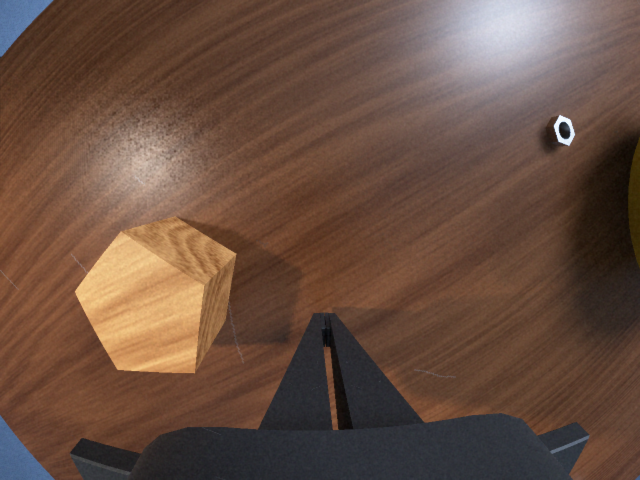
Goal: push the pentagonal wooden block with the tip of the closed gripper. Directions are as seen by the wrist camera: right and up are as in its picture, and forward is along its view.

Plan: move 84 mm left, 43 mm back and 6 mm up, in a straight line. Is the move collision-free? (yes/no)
no
